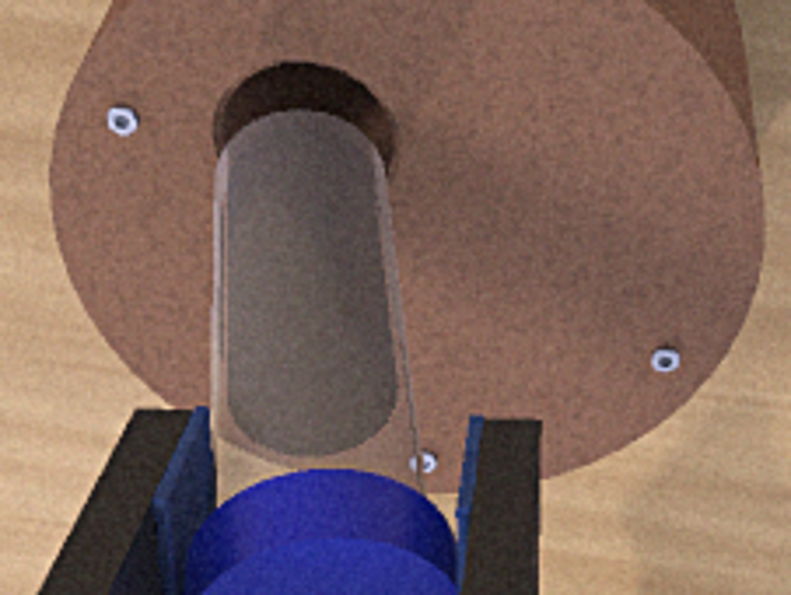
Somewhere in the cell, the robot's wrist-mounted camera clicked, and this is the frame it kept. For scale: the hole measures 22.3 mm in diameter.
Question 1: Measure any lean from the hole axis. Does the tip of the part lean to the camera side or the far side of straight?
It leans to the far side, by 4°.

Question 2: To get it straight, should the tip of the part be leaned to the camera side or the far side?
Lean it 4° to the camera side.

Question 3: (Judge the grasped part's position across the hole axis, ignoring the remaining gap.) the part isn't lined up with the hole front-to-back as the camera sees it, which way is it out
back, away from the camera

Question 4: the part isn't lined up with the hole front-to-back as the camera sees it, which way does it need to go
forward, toward the camera

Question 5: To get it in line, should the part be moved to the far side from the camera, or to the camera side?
To the camera side, 1.5 mm.

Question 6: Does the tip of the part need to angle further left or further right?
Further right
